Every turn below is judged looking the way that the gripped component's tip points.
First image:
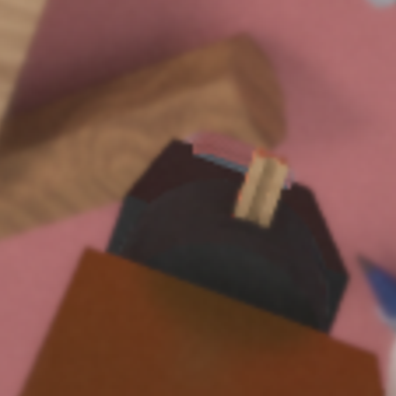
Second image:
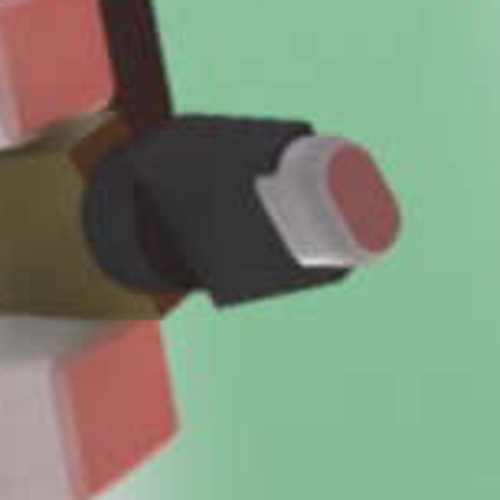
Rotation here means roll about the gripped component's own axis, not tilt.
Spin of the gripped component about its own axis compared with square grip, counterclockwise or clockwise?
clockwise
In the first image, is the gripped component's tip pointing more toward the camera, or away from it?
away
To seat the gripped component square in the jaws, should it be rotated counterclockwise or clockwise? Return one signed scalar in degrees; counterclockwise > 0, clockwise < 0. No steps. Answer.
19.0
